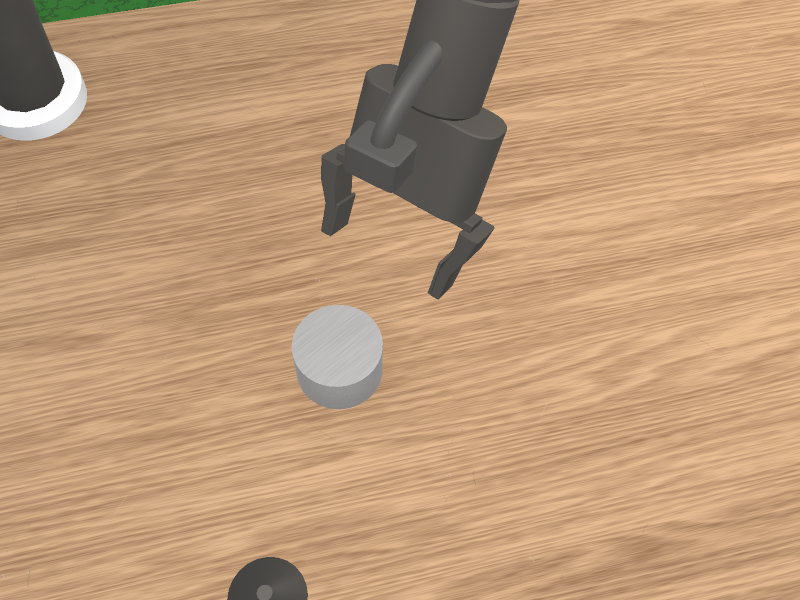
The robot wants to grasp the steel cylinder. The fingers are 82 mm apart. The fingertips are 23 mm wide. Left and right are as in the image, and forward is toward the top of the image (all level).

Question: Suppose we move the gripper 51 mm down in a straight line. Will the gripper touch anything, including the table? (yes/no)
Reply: no
